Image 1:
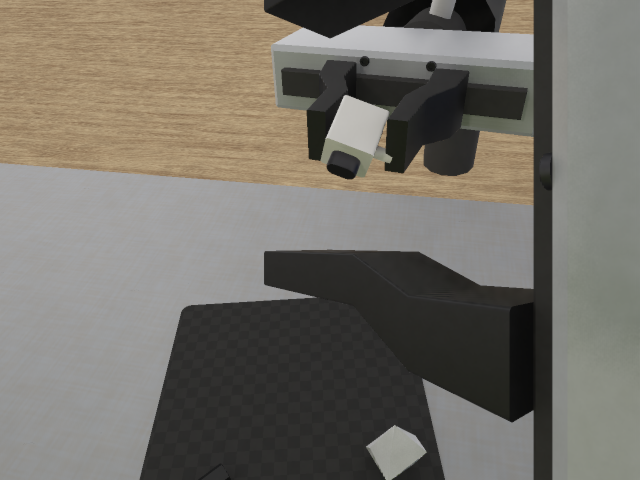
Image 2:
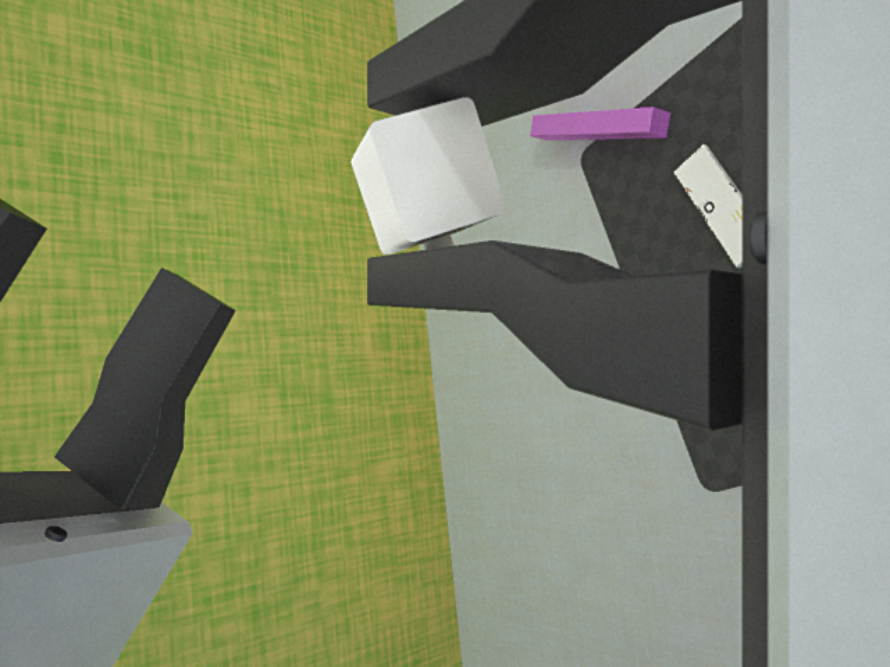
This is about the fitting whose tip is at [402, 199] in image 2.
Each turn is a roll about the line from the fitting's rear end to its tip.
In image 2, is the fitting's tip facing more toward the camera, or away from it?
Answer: away
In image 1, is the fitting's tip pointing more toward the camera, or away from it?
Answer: toward
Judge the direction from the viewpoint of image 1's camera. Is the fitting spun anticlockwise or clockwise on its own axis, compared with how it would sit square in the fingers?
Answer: clockwise
